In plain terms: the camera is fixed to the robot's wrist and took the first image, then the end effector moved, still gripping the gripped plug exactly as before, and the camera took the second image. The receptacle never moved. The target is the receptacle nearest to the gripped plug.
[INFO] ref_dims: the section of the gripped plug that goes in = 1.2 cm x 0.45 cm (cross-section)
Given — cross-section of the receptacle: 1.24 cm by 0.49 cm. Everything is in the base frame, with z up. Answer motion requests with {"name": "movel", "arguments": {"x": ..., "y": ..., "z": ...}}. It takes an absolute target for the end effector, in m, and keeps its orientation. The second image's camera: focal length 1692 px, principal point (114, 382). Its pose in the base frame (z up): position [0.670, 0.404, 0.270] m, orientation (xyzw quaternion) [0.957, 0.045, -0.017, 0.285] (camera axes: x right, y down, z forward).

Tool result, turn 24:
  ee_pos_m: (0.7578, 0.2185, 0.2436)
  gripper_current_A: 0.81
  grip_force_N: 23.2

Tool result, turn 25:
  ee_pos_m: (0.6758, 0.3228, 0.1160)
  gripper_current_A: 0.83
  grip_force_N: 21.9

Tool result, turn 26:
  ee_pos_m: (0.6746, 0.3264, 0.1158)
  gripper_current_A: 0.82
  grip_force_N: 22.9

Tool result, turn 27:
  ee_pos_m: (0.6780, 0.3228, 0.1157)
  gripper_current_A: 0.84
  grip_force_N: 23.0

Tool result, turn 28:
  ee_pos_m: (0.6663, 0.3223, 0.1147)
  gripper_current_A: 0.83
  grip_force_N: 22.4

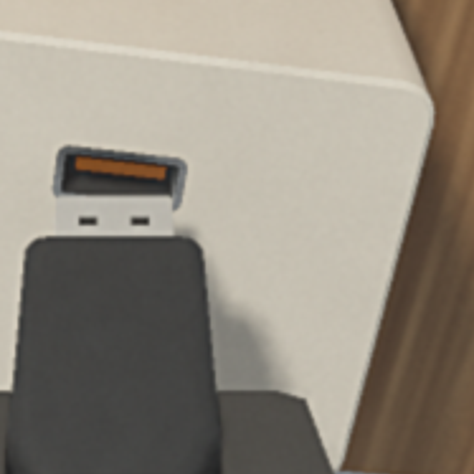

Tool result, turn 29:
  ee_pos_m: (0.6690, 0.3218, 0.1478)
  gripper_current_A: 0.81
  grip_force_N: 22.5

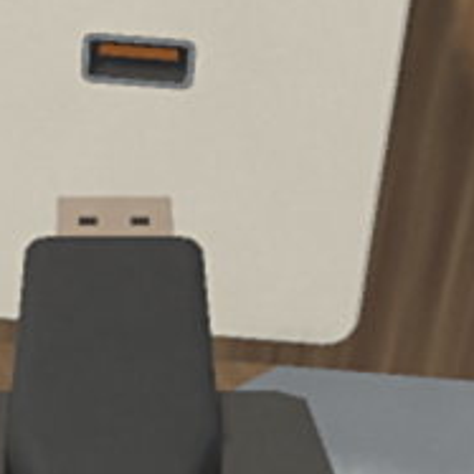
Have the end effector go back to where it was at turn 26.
{"name": "movel", "arguments": {"x": 0.6746, "y": 0.3264, "z": 0.1158}}
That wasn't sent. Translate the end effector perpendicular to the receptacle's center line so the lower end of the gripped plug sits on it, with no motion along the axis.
{"name": "movel", "arguments": {"x": 0.6696, "y": 0.3225, "z": 0.1478}}
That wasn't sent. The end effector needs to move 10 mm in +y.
{"name": "movel", "arguments": {"x": 0.6690, "y": 0.3318, "z": 0.1478}}
